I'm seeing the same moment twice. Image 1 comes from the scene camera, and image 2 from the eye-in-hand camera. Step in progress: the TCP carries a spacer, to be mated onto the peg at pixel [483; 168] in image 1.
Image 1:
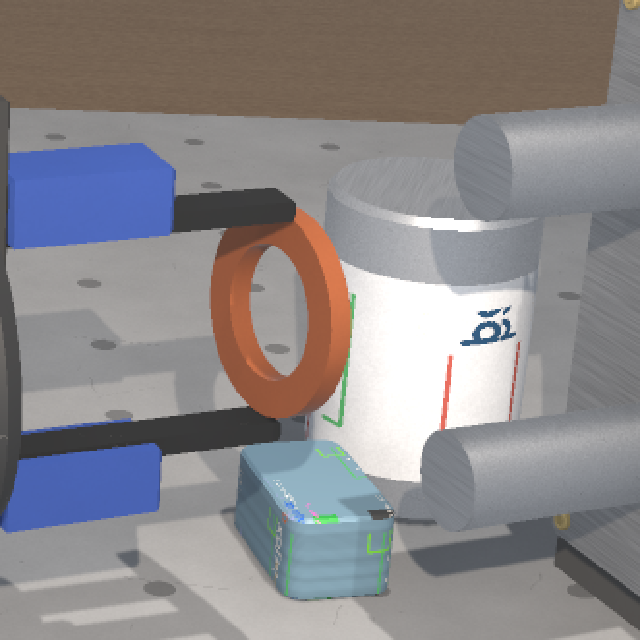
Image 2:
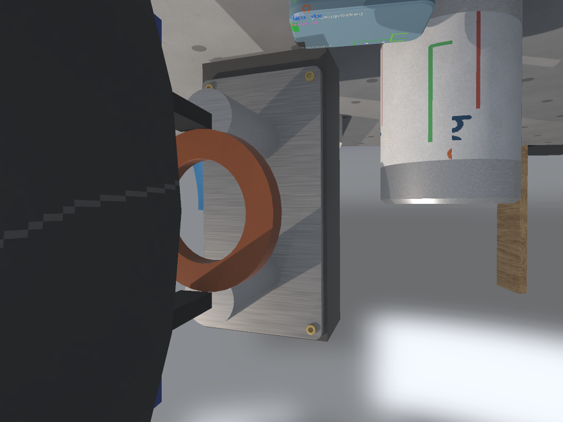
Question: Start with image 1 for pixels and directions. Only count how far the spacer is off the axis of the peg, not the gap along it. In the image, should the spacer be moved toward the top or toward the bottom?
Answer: Top
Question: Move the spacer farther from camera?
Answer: No
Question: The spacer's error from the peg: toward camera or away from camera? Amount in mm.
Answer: Away from camera, 32 mm.
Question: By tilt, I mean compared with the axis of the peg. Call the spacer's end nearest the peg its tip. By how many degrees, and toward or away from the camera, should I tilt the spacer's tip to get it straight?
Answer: 6.5 degrees, toward the camera.
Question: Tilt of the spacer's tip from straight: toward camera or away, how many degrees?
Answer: Away, 6.5°
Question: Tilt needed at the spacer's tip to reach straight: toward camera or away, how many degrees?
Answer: Toward, 6.5°
